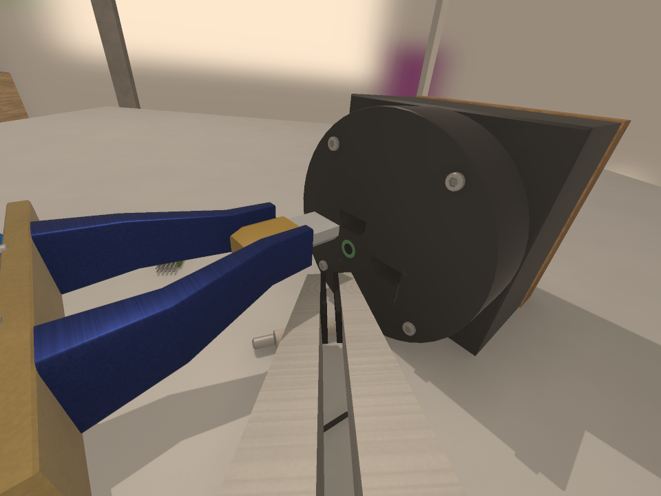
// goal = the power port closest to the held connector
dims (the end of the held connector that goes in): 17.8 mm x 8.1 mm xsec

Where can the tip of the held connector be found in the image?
(326, 226)
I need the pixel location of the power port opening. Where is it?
(351, 223)
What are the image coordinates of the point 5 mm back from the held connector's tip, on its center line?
(318, 228)
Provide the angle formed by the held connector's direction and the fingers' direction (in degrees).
0
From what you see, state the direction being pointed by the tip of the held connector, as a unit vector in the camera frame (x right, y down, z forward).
[0.75, -0.29, 0.60]
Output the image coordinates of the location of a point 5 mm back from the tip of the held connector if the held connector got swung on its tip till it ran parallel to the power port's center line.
(318, 228)
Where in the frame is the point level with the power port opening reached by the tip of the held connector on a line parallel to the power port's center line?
(350, 218)
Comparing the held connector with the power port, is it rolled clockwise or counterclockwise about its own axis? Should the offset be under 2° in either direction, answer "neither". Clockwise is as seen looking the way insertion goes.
neither
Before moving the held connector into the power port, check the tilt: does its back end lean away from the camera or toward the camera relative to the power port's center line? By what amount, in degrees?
0°
